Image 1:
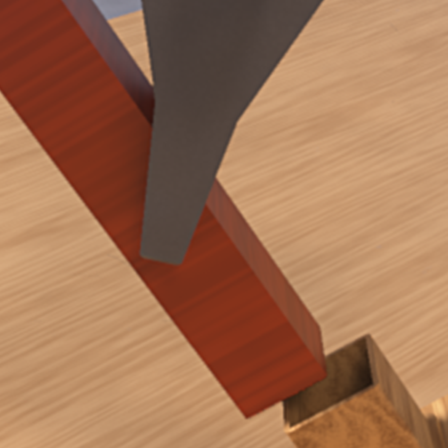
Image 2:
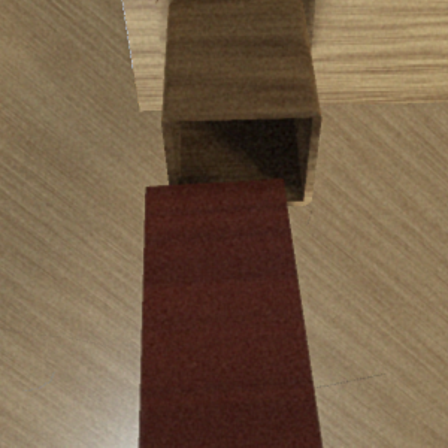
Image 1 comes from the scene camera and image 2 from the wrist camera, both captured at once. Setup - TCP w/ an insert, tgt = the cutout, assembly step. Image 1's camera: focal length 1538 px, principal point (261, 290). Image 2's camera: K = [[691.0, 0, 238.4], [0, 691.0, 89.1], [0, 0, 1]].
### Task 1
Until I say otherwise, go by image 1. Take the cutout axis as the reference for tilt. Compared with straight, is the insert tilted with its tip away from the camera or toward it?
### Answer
It's tilted with its tip away from the camera.

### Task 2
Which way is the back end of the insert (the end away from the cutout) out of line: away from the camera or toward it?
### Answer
Toward it

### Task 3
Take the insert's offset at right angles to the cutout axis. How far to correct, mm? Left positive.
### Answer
-6 mm

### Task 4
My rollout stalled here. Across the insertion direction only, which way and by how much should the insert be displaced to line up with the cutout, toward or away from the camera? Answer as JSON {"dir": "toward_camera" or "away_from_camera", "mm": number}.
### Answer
{"dir": "toward_camera", "mm": 6}

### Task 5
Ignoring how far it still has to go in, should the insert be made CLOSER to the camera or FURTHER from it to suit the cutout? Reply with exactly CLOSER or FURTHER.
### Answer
CLOSER
